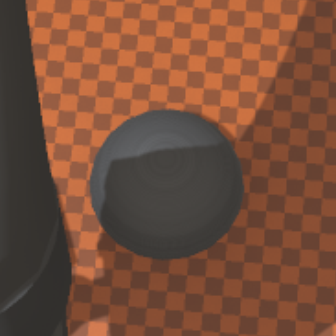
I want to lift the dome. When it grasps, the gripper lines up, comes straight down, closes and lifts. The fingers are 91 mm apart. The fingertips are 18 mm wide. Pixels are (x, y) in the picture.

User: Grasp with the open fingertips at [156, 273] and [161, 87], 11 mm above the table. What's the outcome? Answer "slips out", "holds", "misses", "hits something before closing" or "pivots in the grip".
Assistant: holds
